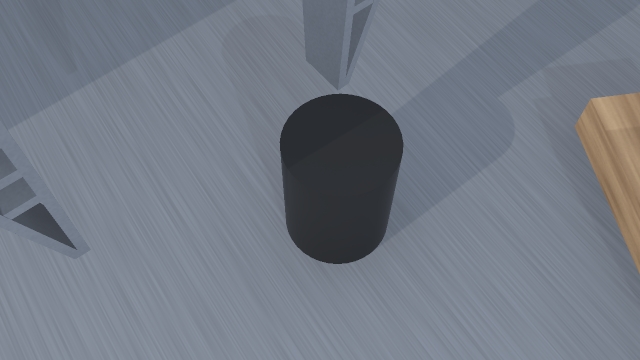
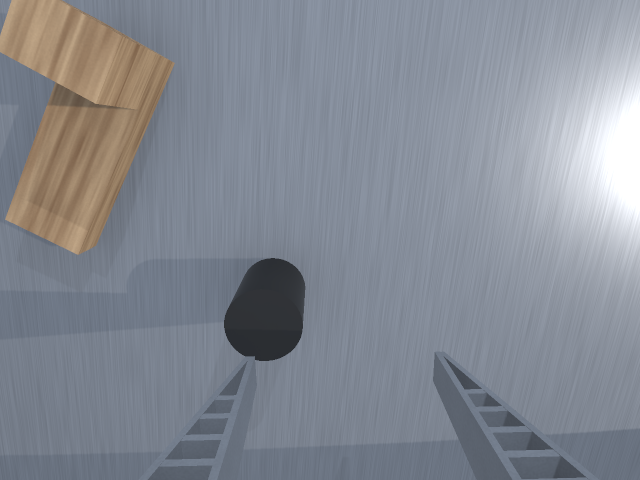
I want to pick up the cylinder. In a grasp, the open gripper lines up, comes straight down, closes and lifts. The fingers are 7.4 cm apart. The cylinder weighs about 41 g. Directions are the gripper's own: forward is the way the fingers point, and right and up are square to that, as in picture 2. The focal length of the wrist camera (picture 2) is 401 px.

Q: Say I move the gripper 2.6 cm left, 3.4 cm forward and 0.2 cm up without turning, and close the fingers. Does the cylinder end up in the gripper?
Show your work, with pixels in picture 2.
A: Open fingertips: (212, 329) and (361, 325)
Their height above the table: 3.0 cm
Way in: clear.
The fingers overlap it by 1.6 cm from their tips.
Width at the pads: 3.4 cm
Once gripped, the pads press on it about 10° from head-on.
Weight: about 41 g
Center of mass: (269, 305), 0.9 cm horizontally from the middle of where it's gripped
The pads can hold that.
Answer: Yes

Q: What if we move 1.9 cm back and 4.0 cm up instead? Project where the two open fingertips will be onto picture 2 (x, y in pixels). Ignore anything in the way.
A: (240, 298) and (455, 293)

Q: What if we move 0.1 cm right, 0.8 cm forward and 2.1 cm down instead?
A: (264, 401) and (429, 397)

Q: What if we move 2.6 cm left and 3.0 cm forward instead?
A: (211, 337) and (363, 333)
